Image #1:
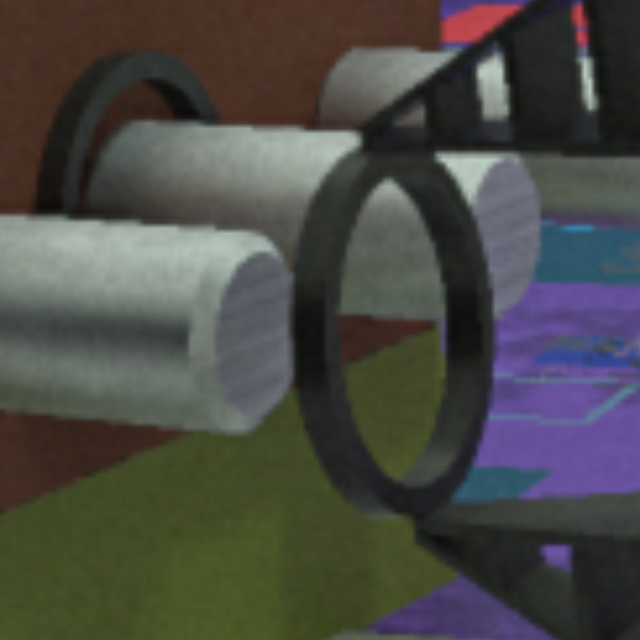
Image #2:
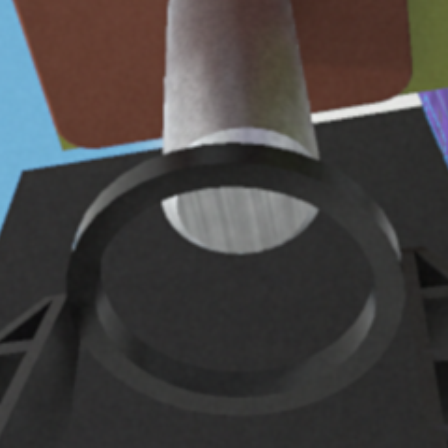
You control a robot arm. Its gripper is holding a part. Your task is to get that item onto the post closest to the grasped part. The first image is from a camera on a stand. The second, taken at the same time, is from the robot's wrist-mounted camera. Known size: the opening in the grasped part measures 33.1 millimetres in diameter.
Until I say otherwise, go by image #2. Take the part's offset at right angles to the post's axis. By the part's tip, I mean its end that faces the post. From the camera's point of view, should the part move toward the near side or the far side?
Toward the far side.
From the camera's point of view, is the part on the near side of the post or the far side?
The near side.
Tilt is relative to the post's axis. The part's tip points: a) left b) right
b
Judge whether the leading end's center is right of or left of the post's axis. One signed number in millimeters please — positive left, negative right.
+1.4
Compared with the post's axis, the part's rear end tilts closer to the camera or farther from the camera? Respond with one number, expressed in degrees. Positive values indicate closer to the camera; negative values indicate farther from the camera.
+2
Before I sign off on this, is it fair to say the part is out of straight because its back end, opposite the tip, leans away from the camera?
No
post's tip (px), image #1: (258, 334)
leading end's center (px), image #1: (377, 330)
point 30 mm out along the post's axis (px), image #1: (507, 355)
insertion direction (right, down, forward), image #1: [-0.80, -0.02, 0.60]
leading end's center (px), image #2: (237, 275)
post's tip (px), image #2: (243, 203)
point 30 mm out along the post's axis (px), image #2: (257, 385)
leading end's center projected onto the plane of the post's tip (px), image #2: (233, 199)
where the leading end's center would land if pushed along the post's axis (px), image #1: (262, 320)
